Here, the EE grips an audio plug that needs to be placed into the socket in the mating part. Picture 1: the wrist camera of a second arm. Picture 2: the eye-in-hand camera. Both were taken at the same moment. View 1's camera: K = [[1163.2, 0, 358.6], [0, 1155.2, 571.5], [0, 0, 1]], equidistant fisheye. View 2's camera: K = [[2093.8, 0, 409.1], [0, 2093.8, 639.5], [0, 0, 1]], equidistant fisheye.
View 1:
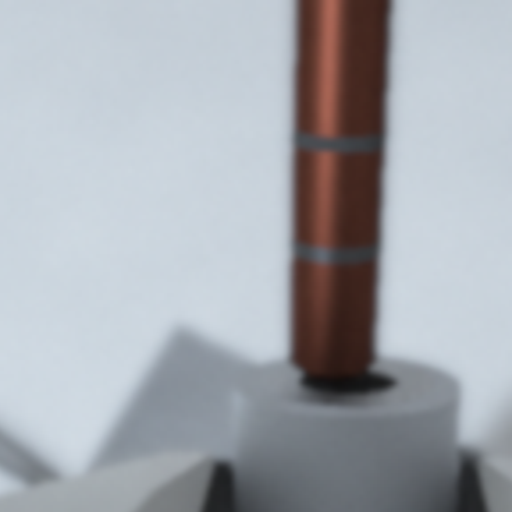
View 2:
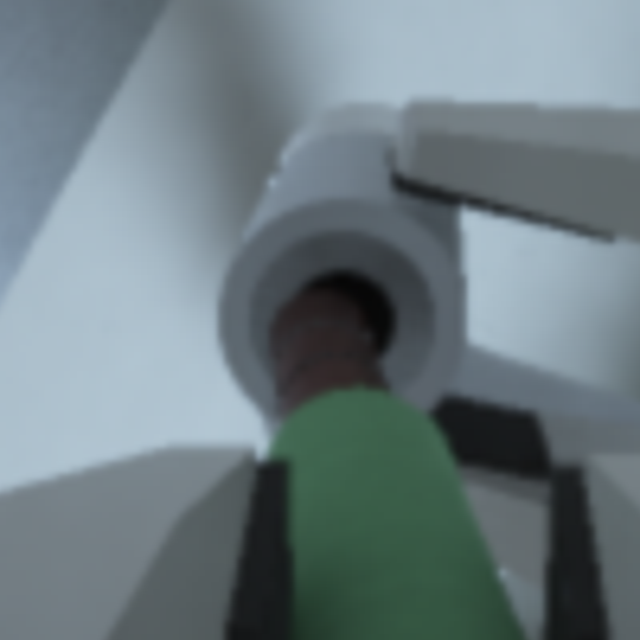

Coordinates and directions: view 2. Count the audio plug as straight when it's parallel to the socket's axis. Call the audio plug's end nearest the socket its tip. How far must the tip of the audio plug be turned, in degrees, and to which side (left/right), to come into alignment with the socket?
6.9 degrees, right

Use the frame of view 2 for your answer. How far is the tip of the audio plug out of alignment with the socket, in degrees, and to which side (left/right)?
6.9 degrees, left

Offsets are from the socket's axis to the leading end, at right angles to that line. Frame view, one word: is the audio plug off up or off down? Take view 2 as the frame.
down

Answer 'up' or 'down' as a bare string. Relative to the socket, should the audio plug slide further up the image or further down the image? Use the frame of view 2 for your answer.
up

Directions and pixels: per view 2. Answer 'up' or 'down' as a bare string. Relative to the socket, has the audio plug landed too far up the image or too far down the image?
down

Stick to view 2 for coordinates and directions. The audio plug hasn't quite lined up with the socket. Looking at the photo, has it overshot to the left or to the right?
It has overshot to the left.

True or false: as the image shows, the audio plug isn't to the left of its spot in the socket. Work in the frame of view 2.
False

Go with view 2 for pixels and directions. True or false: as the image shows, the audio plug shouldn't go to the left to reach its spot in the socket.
True
